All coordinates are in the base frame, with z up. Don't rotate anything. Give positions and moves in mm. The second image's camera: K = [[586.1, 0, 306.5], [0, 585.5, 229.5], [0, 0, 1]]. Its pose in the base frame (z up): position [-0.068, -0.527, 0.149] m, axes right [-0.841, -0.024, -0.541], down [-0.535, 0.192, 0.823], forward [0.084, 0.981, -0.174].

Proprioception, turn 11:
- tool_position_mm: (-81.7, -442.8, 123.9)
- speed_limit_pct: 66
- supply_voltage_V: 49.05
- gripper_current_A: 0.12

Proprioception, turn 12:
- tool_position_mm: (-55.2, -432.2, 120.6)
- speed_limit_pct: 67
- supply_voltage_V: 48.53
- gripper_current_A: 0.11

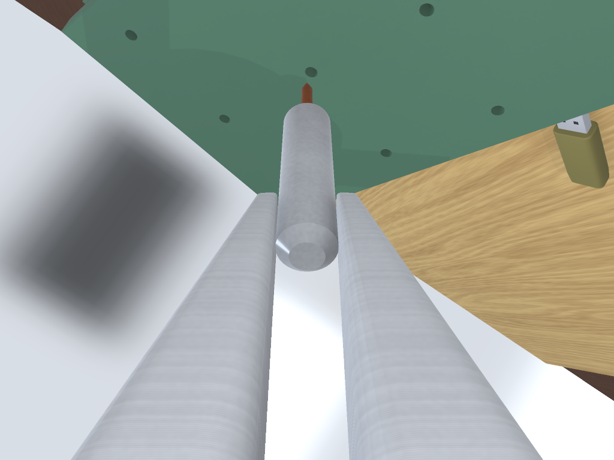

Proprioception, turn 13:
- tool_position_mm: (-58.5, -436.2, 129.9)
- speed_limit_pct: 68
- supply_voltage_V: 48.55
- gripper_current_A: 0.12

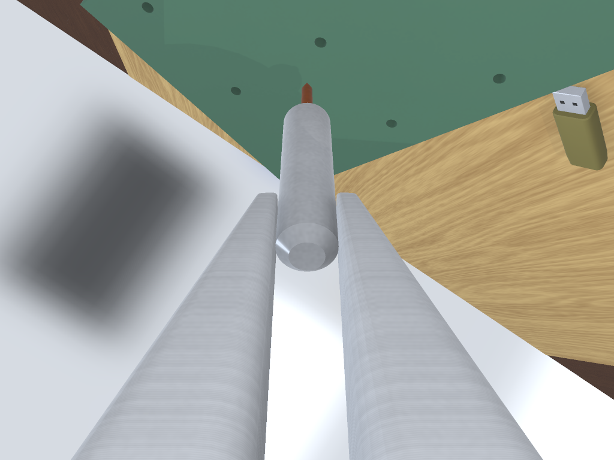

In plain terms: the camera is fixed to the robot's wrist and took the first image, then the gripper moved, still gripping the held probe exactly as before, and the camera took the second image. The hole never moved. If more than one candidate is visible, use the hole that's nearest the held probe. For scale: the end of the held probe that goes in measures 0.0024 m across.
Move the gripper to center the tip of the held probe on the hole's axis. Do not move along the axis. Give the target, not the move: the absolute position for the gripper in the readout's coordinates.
(-58.7, -436.5, 129.7)
